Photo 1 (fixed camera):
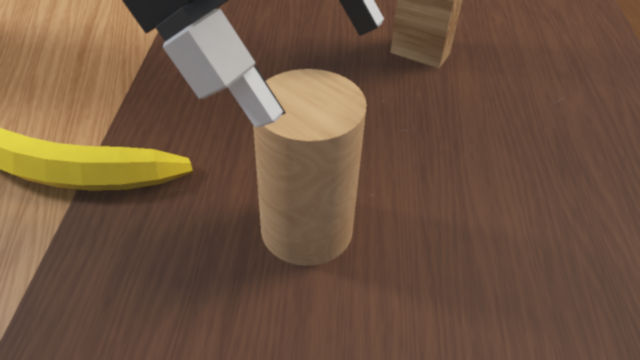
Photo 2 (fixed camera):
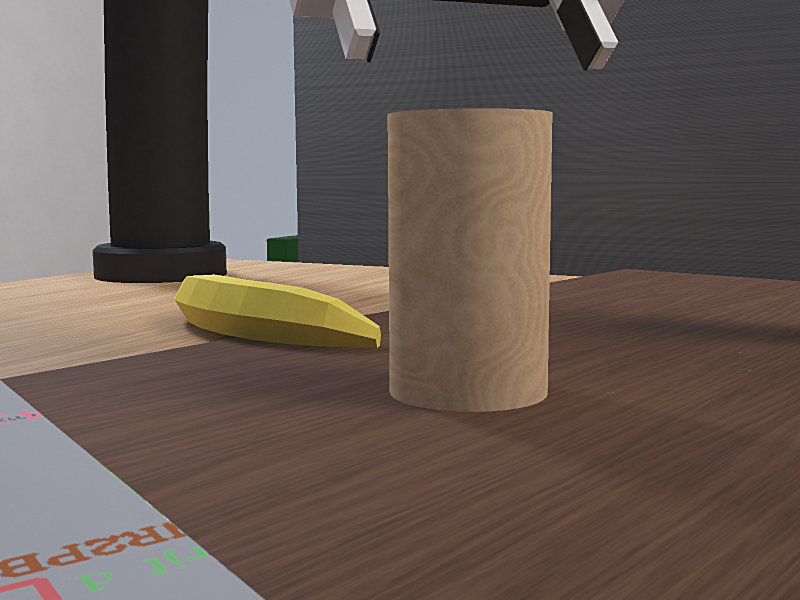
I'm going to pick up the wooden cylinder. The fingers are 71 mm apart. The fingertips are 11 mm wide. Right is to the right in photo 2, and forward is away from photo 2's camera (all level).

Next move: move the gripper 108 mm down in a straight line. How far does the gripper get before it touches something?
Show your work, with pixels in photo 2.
Path of the gripper's tip: [488, 53] to [485, 406]
Height above the table: 104 mm to -4 mm
After 49 mm, the body of the gripper hits the wooden cylinder at [436, 119].
Answer: About 49 mm
